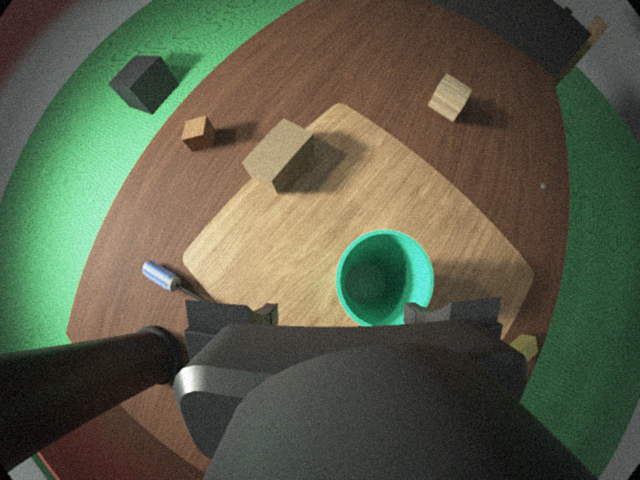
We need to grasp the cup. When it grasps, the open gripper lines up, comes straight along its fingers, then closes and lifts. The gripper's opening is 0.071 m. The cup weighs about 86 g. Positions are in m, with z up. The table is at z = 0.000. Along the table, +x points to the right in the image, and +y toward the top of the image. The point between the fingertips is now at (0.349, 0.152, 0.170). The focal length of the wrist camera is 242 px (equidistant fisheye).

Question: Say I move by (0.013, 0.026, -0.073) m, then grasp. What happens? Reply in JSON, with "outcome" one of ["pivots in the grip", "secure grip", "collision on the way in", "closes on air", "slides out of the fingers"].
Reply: {"outcome": "secure grip"}

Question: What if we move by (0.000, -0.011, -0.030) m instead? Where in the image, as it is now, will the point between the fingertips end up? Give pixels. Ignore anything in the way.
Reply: (338, 325)

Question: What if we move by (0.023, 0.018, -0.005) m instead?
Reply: (380, 281)

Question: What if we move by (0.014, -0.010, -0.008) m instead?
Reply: (364, 329)
